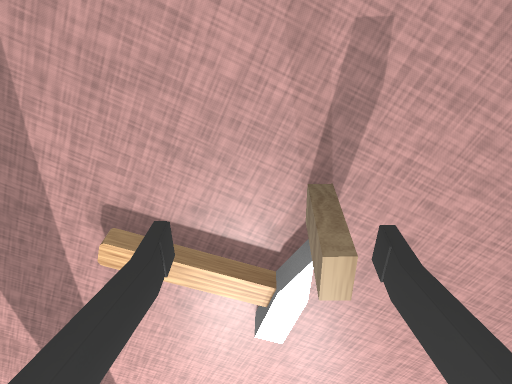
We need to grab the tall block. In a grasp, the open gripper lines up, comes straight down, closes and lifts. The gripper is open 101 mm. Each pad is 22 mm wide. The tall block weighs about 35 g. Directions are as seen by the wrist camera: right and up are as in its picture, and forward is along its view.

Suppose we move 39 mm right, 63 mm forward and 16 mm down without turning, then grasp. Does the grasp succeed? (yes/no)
yes
